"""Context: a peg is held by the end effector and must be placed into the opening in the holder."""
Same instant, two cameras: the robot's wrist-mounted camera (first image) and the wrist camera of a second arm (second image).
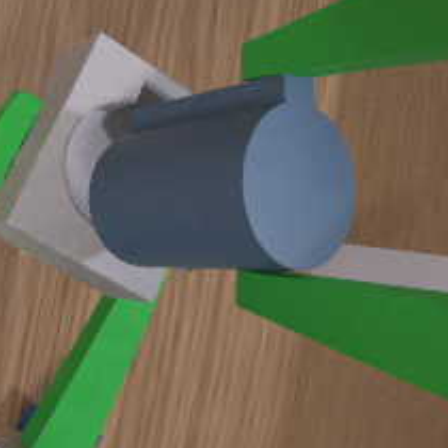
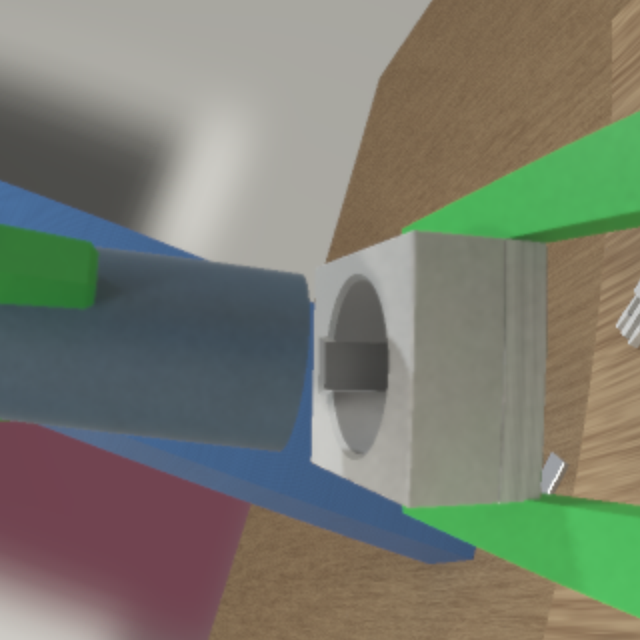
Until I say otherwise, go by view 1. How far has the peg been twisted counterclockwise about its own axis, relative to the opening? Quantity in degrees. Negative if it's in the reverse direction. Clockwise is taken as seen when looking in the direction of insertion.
27
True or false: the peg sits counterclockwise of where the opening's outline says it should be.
True.
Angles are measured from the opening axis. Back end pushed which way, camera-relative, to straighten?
Toward the camera.
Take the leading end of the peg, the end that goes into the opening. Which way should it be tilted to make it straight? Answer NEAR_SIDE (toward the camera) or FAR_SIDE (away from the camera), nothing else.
FAR_SIDE
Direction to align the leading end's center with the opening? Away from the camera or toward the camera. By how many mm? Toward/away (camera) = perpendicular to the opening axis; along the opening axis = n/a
Away, 5 mm
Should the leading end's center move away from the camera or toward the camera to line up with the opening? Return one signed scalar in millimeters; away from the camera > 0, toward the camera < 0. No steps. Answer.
5
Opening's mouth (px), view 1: (127, 167)
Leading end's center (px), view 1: (145, 199)
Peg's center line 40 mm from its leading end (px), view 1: (282, 187)
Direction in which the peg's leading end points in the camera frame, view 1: [-0.49, 0.07, 0.87]
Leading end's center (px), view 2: (288, 362)
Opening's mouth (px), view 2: (353, 366)
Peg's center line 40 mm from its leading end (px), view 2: (37, 331)
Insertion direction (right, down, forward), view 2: [0.98, 0.01, 0.19]
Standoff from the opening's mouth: 14 mm
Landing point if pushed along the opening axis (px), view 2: (371, 364)
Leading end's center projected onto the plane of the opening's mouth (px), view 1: (114, 202)
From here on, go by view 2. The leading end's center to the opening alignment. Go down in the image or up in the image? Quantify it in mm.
Down, 1 mm
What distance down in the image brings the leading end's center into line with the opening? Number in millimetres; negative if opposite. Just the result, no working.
1
